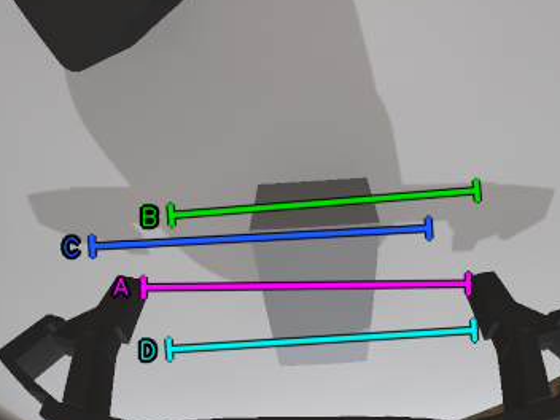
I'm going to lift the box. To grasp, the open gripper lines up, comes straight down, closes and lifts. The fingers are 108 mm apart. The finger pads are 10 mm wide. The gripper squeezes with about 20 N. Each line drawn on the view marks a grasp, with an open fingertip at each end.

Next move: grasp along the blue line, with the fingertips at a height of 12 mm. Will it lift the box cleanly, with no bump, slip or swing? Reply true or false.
true
